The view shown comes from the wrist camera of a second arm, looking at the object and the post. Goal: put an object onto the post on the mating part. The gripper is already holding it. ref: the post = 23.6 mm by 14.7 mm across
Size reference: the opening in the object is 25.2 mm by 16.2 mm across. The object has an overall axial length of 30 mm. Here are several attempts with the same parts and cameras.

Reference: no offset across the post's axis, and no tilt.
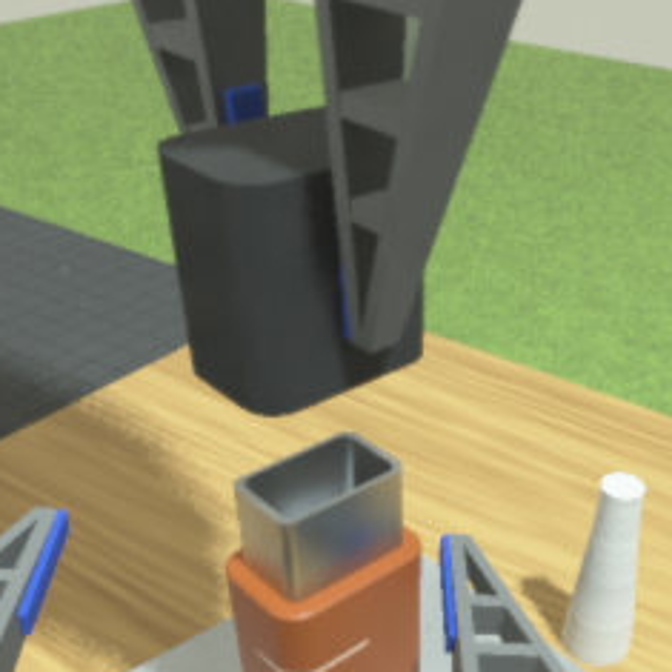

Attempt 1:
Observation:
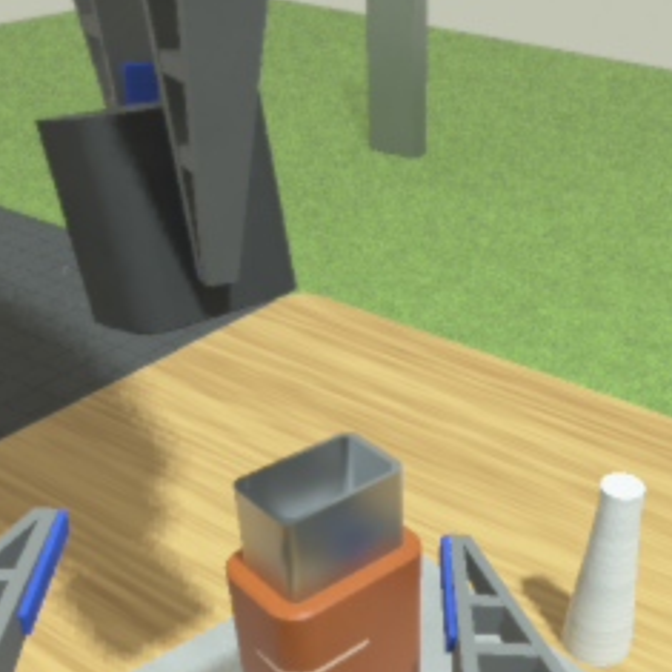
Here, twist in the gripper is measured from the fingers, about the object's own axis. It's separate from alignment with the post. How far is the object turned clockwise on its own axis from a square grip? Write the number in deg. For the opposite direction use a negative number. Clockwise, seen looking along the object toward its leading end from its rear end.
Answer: -16.2
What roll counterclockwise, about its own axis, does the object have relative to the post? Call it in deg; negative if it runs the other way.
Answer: 3.0
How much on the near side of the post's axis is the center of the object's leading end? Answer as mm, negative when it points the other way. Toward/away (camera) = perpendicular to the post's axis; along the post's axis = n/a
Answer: -27.9
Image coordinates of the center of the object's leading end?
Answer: (198, 305)
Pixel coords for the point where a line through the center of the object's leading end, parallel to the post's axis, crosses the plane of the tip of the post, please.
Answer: (211, 391)
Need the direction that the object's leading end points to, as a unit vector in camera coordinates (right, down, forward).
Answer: [0.10, 0.87, 0.48]
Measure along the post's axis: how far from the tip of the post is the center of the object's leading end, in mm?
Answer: 16.1 mm

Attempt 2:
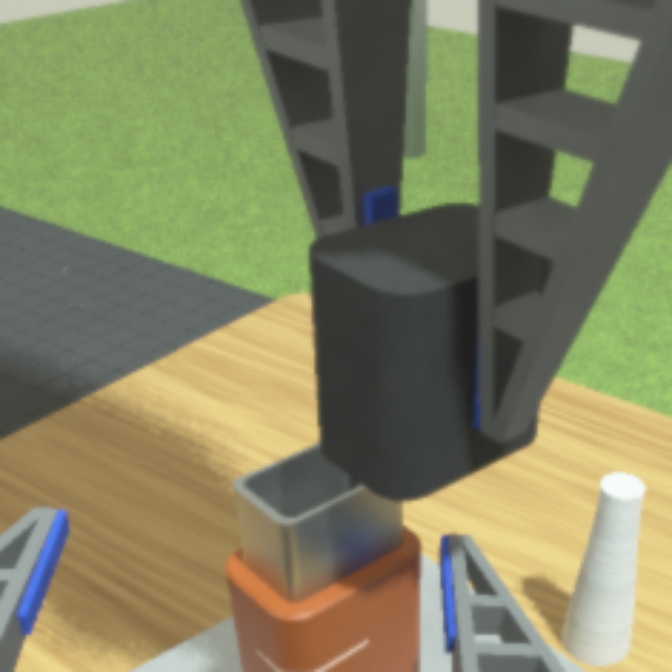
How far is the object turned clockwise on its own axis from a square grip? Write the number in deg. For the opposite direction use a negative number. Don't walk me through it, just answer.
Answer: 0.0
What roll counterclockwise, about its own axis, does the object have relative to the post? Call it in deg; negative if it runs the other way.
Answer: -0.7
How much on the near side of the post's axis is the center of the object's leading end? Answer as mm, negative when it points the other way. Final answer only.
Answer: 4.1
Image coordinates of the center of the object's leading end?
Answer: (430, 440)
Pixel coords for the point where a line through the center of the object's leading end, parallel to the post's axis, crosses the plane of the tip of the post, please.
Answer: (429, 487)
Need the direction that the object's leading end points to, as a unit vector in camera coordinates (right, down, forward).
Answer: [-0.05, 0.78, 0.62]
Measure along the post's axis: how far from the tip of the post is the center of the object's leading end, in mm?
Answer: 8.5 mm

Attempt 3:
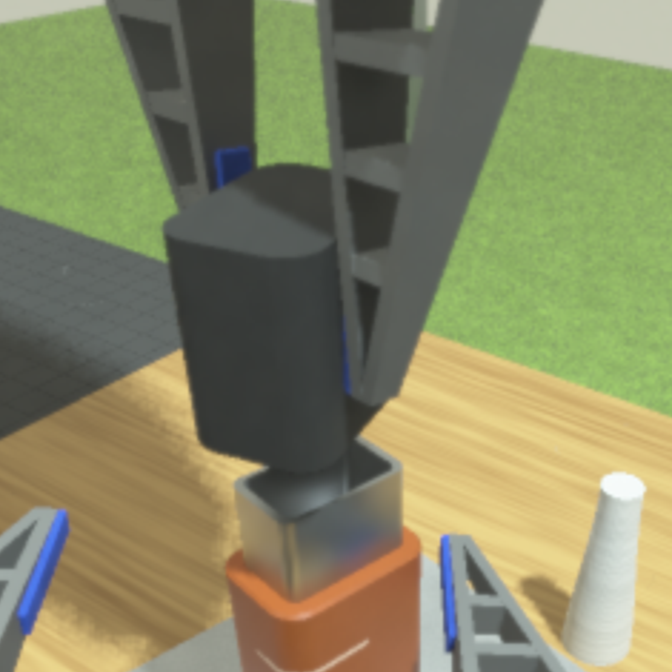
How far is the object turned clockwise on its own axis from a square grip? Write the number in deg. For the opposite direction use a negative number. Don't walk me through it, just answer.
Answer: -25.1
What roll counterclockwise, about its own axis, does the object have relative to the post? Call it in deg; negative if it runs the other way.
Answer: 25.3
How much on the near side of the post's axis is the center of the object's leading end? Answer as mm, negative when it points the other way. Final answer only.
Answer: 1.2
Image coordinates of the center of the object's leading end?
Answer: (303, 409)
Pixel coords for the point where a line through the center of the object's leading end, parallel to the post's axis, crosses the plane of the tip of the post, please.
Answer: (308, 479)
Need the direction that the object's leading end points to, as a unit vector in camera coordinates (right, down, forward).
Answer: [-0.04, 0.77, 0.63]
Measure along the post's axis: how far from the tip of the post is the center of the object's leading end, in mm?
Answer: 12.4 mm

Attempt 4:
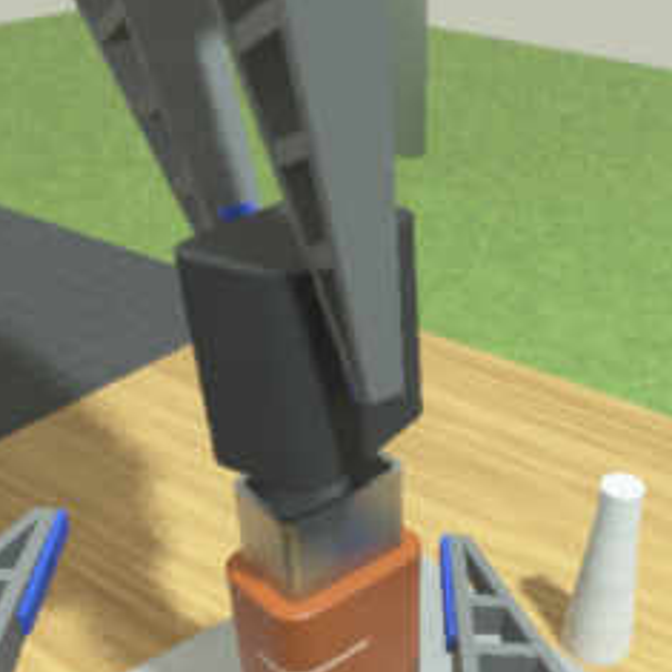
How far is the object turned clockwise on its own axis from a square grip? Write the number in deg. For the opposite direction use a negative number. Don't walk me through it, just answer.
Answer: -28.8
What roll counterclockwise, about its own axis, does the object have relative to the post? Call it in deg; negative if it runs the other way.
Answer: 15.8
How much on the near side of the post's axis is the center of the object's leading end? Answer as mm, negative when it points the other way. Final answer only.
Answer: 1.9
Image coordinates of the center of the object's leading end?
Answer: (322, 433)
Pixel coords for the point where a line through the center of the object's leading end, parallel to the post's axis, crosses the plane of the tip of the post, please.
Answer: (325, 481)
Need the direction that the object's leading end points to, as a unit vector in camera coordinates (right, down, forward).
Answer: [0.01, 0.81, 0.58]
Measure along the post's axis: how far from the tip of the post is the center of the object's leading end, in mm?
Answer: 8.8 mm

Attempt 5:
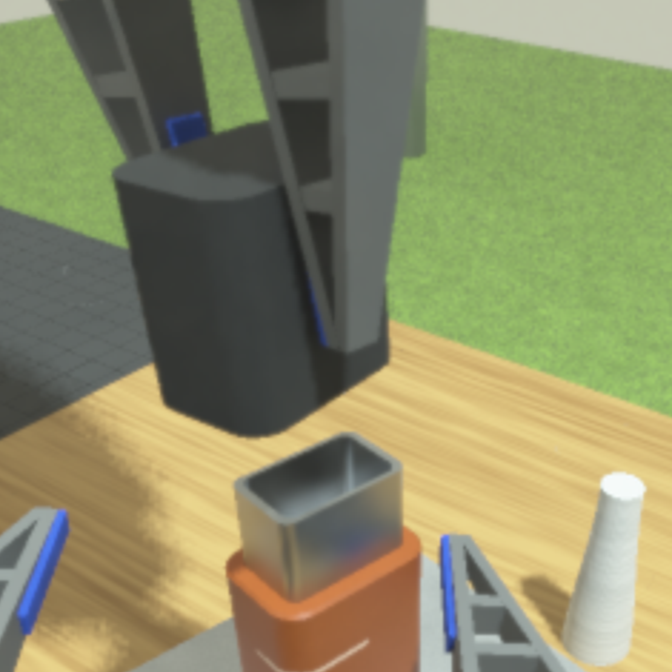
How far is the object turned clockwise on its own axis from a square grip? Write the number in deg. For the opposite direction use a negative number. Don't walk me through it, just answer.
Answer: -12.4
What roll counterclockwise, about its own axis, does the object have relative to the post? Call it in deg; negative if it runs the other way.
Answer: 12.4
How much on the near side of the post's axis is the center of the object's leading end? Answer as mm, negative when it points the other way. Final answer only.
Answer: 3.0
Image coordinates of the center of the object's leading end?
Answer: (280, 378)
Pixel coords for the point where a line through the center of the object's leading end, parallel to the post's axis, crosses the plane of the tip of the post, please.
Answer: (291, 488)
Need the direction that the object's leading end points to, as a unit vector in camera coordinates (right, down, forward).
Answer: [0.00, 0.79, 0.62]
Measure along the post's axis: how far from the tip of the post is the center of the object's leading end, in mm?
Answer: 18.9 mm

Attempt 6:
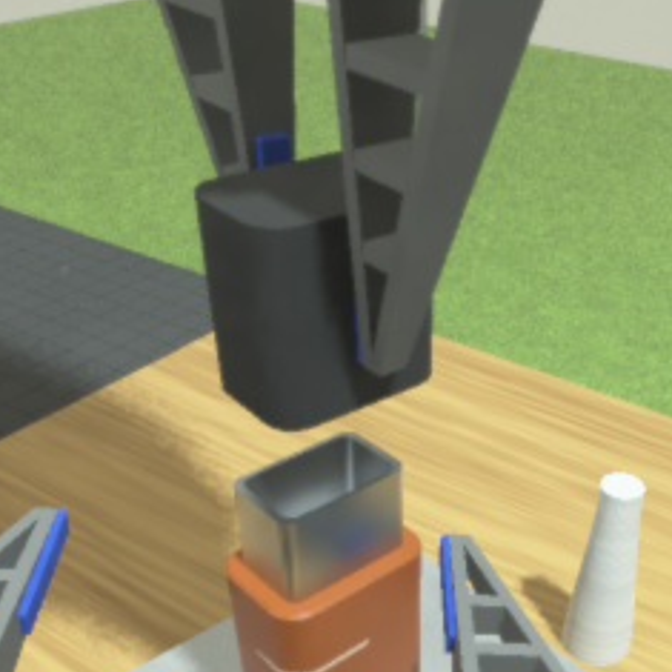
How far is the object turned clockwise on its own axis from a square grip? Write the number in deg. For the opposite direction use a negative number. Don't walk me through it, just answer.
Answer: 0.0
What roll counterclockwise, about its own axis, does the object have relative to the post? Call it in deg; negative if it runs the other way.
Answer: -2.5
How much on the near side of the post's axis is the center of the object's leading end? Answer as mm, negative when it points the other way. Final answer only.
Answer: -9.9
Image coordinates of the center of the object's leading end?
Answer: (328, 379)
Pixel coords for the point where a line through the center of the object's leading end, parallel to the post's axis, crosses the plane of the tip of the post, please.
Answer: (332, 438)
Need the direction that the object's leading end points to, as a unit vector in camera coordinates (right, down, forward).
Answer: [-0.04, 0.77, 0.63]
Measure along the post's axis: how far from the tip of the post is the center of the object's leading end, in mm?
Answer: 11.0 mm

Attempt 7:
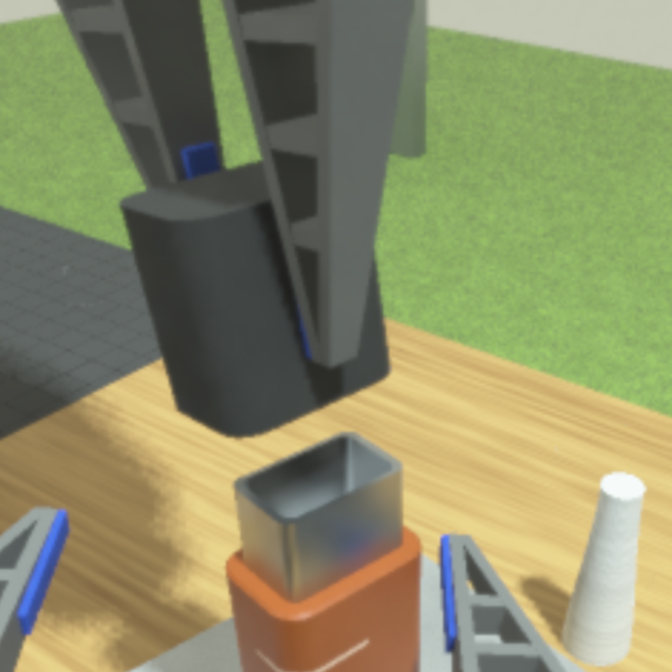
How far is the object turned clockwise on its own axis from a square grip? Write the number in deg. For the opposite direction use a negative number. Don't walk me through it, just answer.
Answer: 0.0
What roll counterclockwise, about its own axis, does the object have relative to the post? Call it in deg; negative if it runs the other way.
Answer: 0.0
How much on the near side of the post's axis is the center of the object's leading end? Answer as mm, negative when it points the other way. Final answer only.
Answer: -6.2
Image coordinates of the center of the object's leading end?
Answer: (285, 388)
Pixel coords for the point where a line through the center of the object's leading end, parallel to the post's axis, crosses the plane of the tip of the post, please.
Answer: (291, 453)
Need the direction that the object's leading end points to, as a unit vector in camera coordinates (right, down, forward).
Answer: [0.08, 0.82, 0.56]
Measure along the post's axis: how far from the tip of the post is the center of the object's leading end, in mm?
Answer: 11.9 mm
